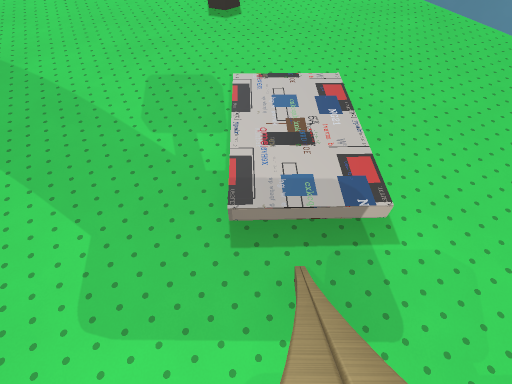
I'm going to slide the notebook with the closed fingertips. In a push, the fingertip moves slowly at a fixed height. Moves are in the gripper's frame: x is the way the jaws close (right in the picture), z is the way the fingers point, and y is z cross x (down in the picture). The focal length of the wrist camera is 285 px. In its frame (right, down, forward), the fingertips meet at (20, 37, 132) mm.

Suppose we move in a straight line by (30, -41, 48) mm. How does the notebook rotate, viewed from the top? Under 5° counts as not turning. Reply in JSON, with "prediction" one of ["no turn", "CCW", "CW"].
{"prediction": "CCW"}

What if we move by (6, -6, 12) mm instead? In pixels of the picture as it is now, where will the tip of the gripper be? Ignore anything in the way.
(308, 249)
